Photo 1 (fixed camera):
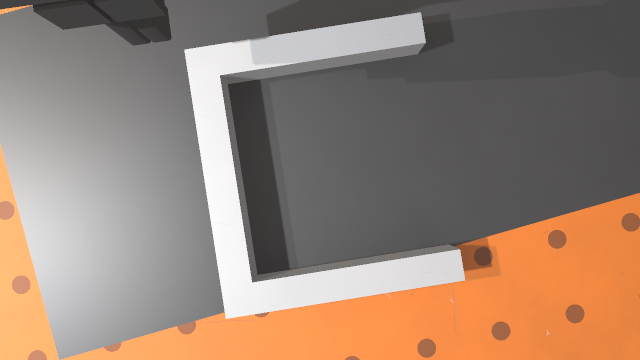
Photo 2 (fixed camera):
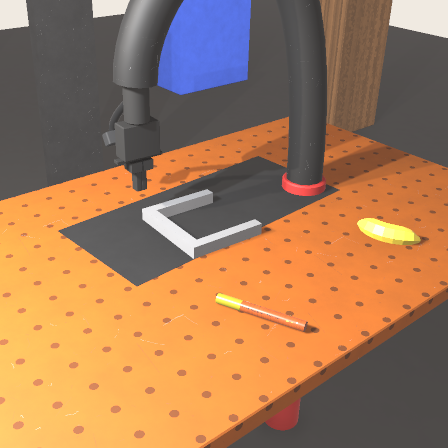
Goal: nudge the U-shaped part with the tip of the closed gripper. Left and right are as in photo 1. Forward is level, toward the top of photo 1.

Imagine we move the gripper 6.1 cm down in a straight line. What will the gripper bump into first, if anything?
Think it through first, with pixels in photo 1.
Path of the gripper's tip: (149, 26) to (187, 62)
Height above the table: 6.5 cm to 0.4 cm
After 4.3 cm, a finger hits the U-shaped part at (194, 64).
Answer: The U-shaped part
